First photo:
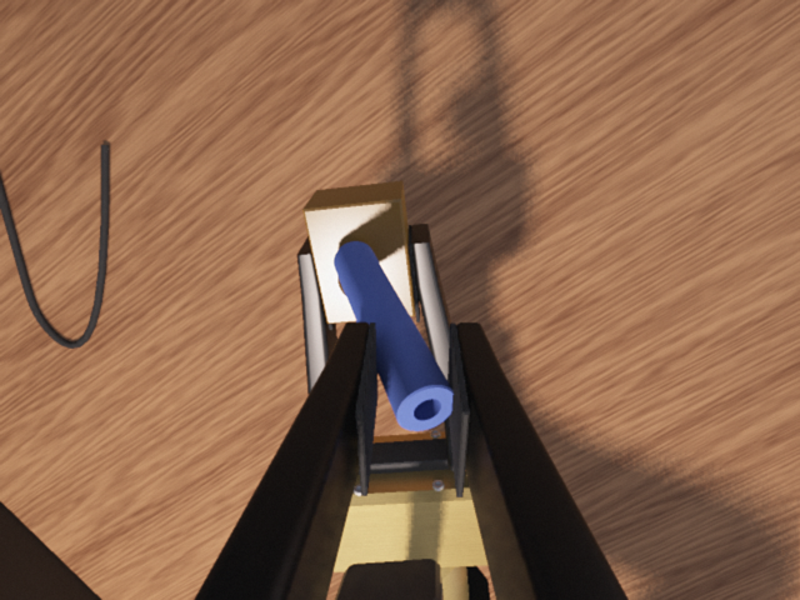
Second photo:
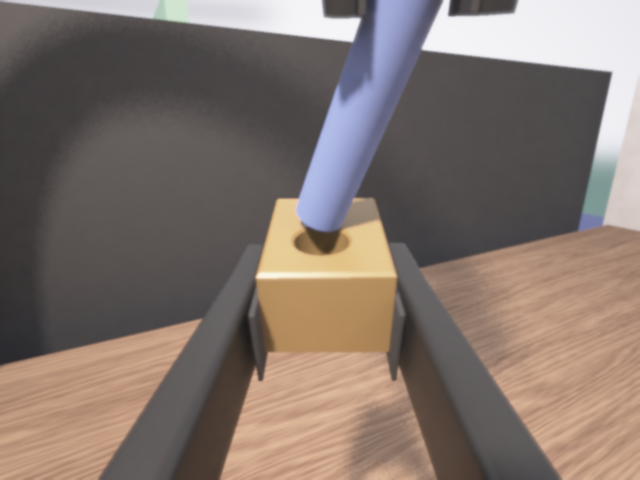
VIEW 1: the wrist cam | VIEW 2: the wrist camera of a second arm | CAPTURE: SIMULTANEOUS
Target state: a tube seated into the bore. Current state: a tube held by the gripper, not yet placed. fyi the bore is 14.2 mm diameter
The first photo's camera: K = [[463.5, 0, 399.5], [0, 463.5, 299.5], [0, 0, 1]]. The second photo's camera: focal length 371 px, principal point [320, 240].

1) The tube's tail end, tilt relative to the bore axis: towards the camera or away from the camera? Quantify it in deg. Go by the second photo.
Towards, 9.9°

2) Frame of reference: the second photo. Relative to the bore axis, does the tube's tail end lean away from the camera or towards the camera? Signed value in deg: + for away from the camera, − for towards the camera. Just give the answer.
-9.9

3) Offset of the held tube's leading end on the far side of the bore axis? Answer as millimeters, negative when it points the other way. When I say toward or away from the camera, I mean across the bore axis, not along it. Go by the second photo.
8.7

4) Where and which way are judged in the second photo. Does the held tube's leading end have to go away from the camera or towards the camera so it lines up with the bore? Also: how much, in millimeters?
Towards, 8.7 mm

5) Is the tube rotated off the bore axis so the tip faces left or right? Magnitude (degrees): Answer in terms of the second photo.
Left, 18.7°

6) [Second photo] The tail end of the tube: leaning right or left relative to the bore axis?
Right
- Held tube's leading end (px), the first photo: [353, 260]
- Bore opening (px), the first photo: [360, 281]
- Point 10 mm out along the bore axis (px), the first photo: [357, 295]
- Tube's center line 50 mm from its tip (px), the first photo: [404, 362]
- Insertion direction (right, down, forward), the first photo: [0.03, -0.47, 0.88]
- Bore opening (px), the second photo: [321, 239]
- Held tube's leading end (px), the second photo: [319, 214]
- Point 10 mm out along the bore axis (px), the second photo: [321, 203]
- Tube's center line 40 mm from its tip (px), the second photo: [379, 63]
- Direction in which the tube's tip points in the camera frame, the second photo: [-0.31, 0.73, 0.61]
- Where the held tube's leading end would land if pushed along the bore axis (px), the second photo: [319, 223]
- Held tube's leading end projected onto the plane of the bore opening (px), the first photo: [354, 257]

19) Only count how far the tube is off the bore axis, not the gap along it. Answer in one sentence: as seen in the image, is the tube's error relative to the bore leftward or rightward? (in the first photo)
Its error is leftward.

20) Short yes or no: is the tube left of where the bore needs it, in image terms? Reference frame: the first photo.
Yes

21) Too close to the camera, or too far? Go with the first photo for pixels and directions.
Too close.

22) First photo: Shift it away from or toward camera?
Away
